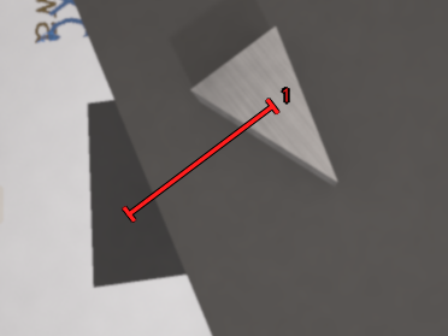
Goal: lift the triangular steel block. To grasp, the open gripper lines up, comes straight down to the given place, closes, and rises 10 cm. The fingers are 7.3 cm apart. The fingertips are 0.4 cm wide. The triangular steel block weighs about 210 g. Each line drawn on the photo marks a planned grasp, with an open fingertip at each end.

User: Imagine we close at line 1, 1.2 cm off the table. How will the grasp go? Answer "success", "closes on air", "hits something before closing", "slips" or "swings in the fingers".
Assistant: hits something before closing
